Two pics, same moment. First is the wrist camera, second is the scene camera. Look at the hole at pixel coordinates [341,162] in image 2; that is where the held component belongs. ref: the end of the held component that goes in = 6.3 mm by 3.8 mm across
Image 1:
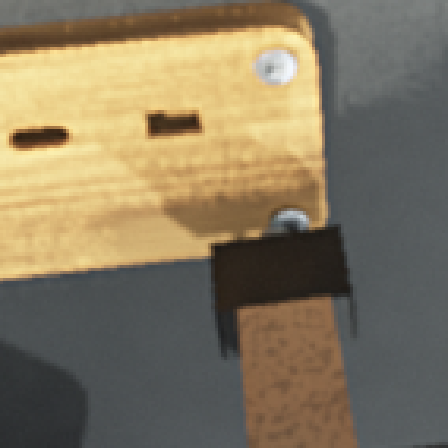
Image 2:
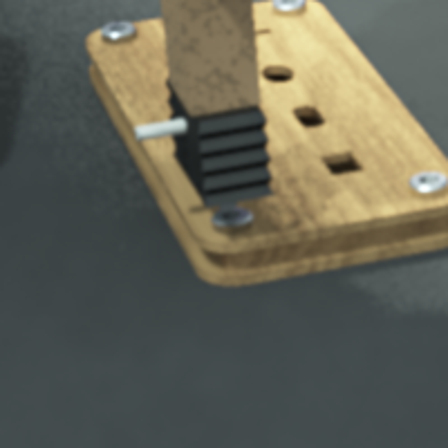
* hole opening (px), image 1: (174, 124)
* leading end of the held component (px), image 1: (274, 232)
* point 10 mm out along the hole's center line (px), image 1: (174, 175)
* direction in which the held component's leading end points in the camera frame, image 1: [-0.10, -0.50, 0.86]
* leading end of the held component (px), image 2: (225, 207)
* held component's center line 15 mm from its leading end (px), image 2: (216, 108)
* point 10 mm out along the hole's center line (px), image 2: (337, 98)
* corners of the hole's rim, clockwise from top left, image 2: (319, 155), (350, 150), (364, 169), (333, 174)
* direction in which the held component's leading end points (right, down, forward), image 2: [0.03, 0.87, 0.50]
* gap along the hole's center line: 2.0 mm
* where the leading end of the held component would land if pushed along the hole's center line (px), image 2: (226, 220)
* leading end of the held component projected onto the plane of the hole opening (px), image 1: (273, 222)
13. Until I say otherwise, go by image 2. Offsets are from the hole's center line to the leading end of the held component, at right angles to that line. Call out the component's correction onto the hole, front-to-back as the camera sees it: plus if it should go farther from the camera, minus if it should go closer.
+16.3 mm
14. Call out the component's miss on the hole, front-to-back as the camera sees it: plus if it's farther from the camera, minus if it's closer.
-16.3 mm
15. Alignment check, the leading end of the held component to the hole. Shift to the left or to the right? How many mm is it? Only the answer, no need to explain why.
right, 16.9 mm
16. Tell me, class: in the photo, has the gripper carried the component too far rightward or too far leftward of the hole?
It has carried it too far leftward.
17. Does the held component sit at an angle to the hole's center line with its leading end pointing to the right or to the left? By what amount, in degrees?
0°
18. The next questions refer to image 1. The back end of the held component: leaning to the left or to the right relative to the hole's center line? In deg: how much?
right, 1°
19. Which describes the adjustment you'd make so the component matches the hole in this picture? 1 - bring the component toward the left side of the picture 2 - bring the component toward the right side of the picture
1
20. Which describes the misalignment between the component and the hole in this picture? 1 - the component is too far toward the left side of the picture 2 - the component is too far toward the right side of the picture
2
